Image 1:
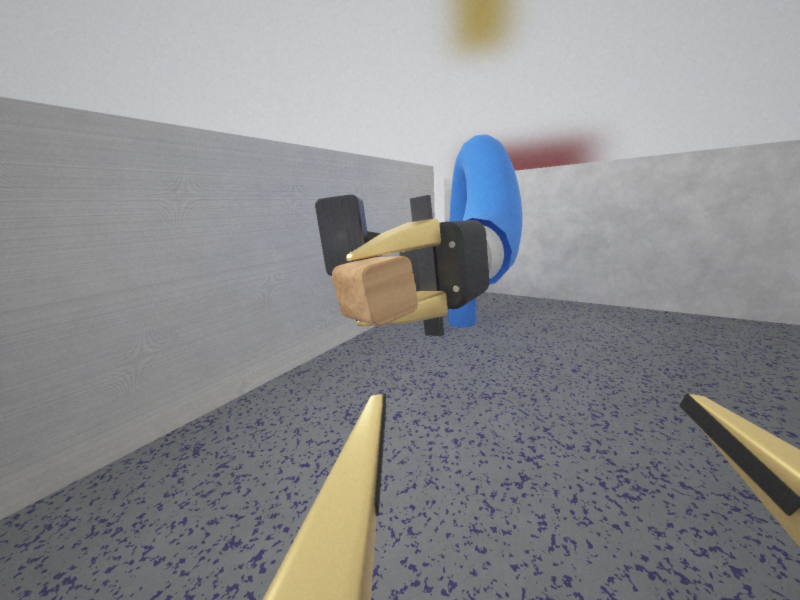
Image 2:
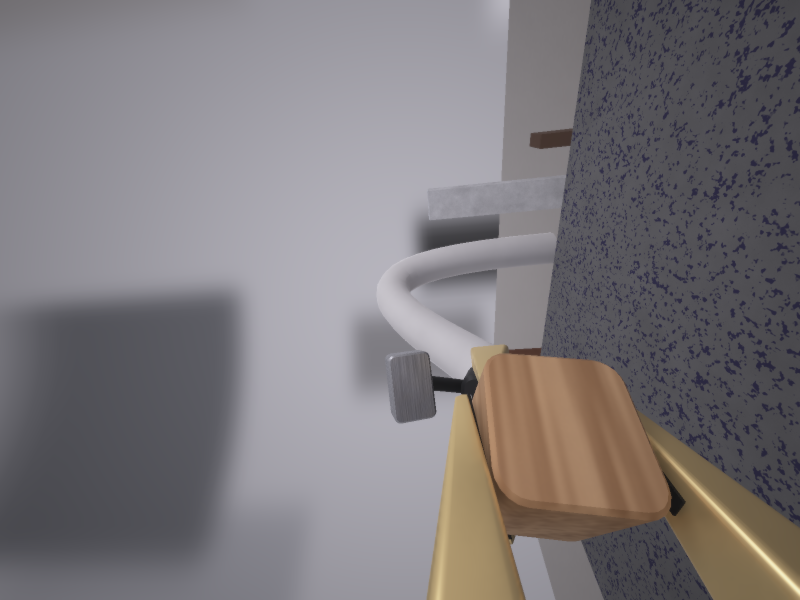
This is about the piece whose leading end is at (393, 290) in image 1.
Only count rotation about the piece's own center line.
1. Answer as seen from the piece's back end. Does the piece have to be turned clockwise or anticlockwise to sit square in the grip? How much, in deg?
Anticlockwise, 5°
